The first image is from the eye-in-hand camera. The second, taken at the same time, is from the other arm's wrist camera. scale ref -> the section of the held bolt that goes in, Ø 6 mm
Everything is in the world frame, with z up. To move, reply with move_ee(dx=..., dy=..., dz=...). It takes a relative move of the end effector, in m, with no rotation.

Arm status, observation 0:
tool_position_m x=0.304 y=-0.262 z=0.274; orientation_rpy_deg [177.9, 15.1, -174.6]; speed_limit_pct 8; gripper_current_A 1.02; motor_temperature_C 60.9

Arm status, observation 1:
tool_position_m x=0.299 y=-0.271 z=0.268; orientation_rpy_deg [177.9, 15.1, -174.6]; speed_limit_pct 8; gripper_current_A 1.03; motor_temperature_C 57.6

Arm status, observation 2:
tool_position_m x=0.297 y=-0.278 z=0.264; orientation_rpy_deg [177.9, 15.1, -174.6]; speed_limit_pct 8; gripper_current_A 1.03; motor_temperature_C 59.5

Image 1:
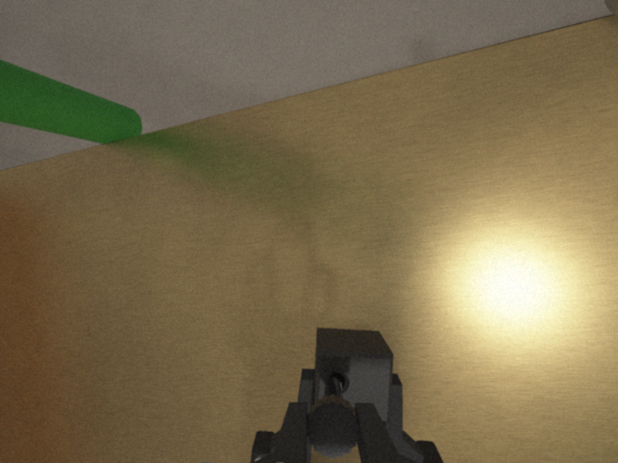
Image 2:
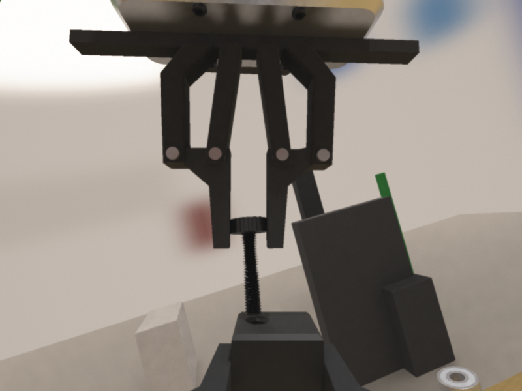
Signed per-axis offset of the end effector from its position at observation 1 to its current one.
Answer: x=-0.002 y=-0.007 z=-0.004

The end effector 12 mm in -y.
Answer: move_ee(dx=0.000, dy=-0.012, dz=0.000)
